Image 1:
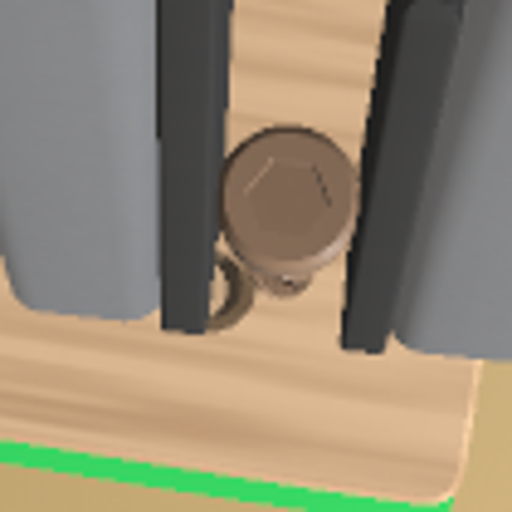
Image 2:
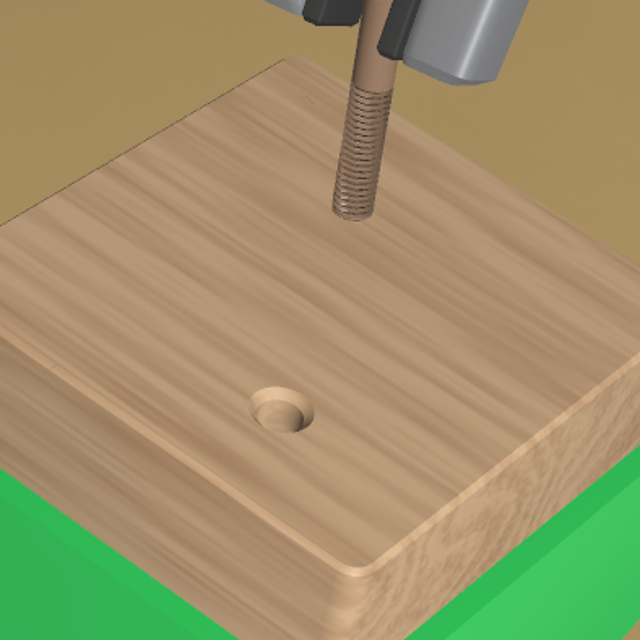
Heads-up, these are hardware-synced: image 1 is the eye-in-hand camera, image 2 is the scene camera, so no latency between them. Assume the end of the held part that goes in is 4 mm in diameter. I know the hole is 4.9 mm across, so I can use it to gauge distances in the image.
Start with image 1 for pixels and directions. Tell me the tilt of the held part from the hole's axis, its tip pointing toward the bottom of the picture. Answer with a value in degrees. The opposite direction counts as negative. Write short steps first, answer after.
Tip at [281, 263]
20 mm back along its center line: [286, 216]
If it were straight, that would be at [325, 248]
The difference has a component of 32.6 px toward the top of the picture
At about 22.32 px/mm, that's 32.6 / 22.32 = 1.5 mm
Its tail end leans asin(1.5 / 20) = 4° that way, so its tip points toward the bottom of the picture
Answer: 4

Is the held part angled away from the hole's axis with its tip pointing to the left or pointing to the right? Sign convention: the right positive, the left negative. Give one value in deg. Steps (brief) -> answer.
Tip at [281, 263]
20 mm back along its center line: [286, 216]
If it were straight, that would be at [325, 248]
The difference has a component of 39.2 px to the left
At about 21.99 px/mm, that's 39.2 / 21.99 = 1.8 mm
Its tail end leans asin(1.8 / 20) = 5° that way, so its tip points to the right
Answer: 5
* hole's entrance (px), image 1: [208, 284]
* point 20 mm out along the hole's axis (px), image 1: [229, 276]
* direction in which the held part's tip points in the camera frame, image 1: [-0.07, 0.11, 0.99]
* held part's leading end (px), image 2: [352, 210]
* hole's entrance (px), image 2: [281, 409]
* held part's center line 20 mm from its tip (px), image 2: [382, 18]
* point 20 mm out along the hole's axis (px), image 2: [315, 254]
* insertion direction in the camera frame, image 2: [-0.18, 0.69, 0.70]
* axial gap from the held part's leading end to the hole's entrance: 26.2 mm
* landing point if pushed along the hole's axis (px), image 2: [304, 417]
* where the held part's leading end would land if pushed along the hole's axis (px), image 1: [243, 276]

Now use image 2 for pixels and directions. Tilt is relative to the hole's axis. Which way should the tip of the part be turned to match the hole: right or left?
Left

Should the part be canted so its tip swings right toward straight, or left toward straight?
Left
